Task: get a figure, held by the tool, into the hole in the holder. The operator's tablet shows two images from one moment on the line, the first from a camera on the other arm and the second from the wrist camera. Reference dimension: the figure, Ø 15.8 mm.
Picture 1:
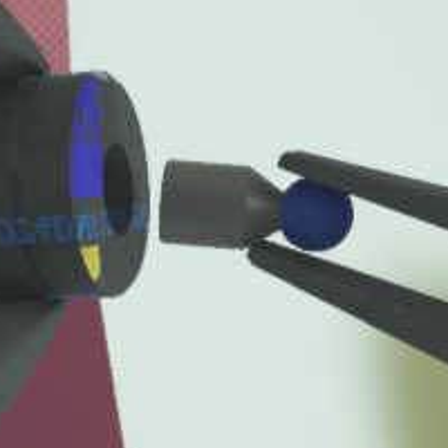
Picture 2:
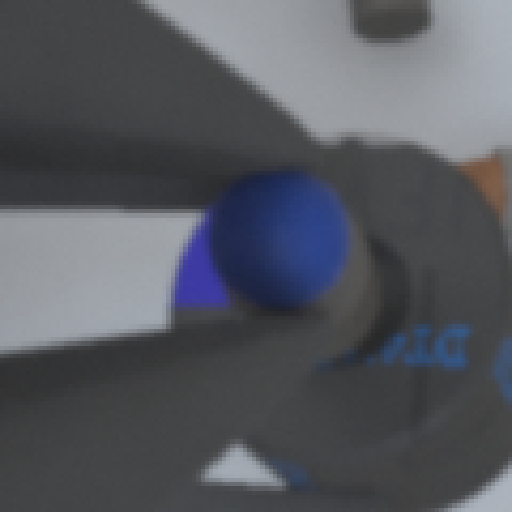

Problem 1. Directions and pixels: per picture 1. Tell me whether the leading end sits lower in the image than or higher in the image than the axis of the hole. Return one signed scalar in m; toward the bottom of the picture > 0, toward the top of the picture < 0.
0.0028
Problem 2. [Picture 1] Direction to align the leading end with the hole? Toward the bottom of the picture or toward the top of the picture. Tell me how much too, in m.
Up, 0.0028 m
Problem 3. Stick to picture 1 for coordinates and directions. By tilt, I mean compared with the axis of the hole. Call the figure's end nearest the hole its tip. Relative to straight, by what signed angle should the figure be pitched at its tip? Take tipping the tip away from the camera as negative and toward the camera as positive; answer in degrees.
-11°
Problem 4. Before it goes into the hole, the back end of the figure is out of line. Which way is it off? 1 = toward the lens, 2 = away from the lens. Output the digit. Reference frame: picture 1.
2
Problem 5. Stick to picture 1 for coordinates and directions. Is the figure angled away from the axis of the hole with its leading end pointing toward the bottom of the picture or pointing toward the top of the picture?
Up
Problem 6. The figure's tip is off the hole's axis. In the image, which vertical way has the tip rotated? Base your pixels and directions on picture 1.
Up
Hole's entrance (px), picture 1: [118, 188]
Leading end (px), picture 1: [163, 201]
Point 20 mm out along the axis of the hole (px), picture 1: [221, 182]
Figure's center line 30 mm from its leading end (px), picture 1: [324, 215]
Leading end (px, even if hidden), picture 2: [311, 294]
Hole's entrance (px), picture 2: [338, 298]
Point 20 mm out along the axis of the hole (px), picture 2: [288, 234]
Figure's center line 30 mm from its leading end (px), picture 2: [276, 233]
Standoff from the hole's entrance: 0.0088 m
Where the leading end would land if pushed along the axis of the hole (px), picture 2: [332, 320]
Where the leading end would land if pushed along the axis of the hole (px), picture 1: [119, 203]
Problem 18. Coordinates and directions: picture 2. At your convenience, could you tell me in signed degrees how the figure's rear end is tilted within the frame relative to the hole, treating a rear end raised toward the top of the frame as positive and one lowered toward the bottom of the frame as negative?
-9°
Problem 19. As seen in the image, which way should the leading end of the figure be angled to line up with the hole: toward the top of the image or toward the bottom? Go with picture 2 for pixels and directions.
bottom
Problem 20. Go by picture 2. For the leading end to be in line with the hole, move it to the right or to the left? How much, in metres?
Right, 0.0005 m
